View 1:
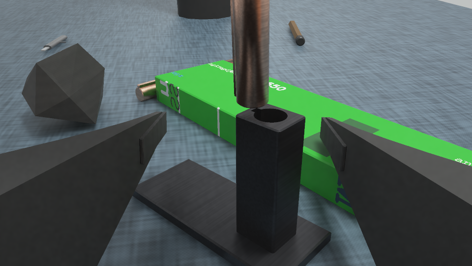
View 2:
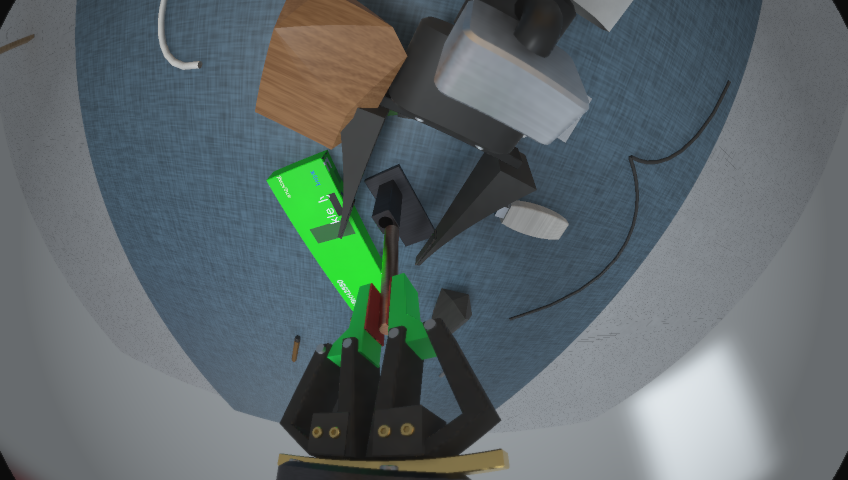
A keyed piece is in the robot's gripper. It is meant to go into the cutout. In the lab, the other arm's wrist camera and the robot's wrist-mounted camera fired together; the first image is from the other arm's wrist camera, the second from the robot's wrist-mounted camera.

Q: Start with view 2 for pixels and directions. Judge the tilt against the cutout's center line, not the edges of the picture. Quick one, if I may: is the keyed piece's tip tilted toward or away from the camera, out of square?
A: Away
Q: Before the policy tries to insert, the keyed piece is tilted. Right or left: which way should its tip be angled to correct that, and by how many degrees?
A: Right, 2 degrees
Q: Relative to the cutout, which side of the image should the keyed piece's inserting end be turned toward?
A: Right
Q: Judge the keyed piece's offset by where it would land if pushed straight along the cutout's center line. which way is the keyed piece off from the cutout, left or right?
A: right
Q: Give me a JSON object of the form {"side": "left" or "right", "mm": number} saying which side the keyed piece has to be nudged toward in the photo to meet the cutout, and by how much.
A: {"side": "left", "mm": 4.6}
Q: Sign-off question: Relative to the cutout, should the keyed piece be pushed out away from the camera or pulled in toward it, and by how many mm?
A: In toward the camera, 3.0 mm
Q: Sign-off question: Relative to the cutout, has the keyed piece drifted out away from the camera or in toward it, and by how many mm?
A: Out away from the camera, 3.0 mm
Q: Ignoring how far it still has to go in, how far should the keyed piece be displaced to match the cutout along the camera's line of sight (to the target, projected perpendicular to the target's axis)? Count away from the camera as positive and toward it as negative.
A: -3.0 mm
